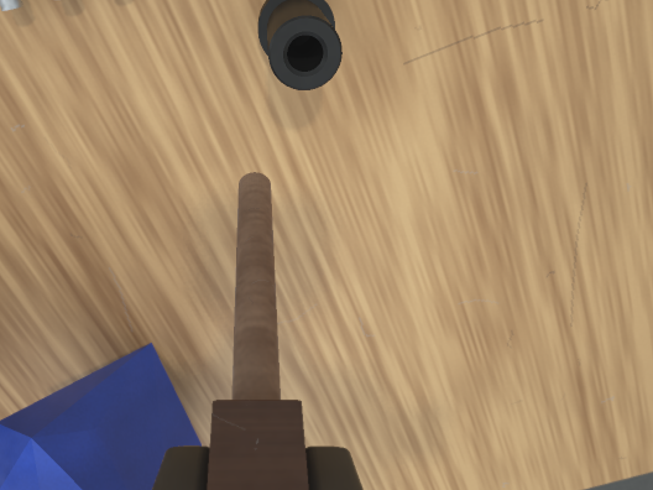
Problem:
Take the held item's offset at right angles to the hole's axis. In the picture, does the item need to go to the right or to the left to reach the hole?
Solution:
It needs to go to the right.
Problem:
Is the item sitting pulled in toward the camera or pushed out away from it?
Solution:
Pushed out away from the camera, 23.1 mm.
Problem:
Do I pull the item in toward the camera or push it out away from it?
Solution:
Pull it in toward the camera, 23.1 mm.
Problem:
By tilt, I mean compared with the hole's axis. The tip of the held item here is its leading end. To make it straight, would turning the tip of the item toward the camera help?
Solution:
No
